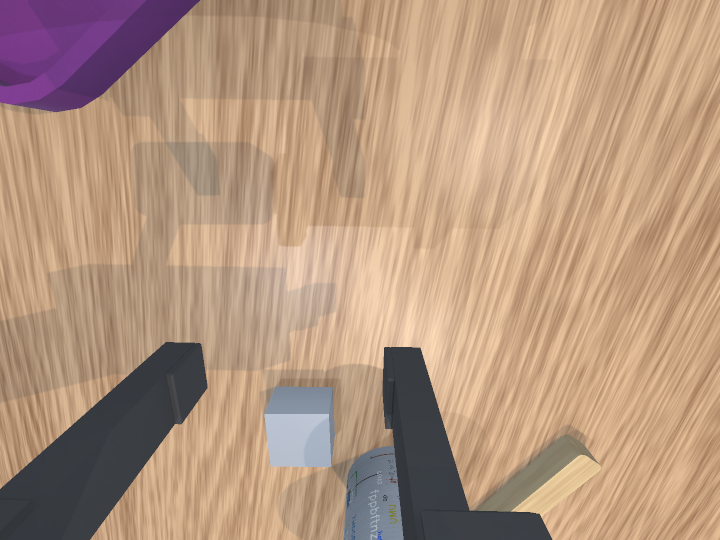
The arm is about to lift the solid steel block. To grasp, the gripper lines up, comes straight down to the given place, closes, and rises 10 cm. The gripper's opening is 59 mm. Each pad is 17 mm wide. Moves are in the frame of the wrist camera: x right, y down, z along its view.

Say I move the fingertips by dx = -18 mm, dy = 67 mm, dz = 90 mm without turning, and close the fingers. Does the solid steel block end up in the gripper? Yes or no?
Yes

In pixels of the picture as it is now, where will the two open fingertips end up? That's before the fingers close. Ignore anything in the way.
(246, 432) and (343, 434)

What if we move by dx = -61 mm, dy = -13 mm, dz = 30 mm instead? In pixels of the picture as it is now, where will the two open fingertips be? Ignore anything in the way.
(94, 313) and (233, 316)

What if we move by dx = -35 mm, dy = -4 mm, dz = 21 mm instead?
(142, 340) and (290, 343)

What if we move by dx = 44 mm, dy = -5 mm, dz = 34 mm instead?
(343, 331) and (479, 334)

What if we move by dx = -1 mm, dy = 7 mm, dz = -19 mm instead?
(170, 410) and (385, 415)

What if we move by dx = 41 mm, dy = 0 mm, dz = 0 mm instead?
(329, 365) and (507, 369)

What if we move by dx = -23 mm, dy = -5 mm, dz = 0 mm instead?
(136, 350) and (313, 354)

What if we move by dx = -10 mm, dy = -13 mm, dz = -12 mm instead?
(152, 332) and (351, 336)
